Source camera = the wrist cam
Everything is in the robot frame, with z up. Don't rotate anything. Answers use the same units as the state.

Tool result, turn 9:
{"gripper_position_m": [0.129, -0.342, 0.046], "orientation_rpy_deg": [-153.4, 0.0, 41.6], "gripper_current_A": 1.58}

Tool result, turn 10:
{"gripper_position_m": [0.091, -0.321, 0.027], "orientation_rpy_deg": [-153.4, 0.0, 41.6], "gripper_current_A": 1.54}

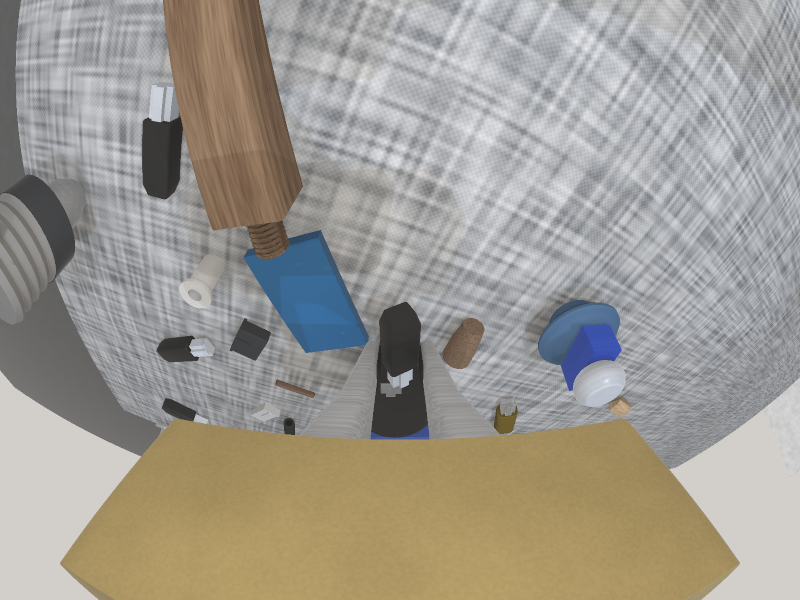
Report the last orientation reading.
[-153.4, 0.0, 41.6]

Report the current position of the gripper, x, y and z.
[0.091, -0.321, 0.027]

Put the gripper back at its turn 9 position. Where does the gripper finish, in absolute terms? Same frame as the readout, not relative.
[0.129, -0.342, 0.046]
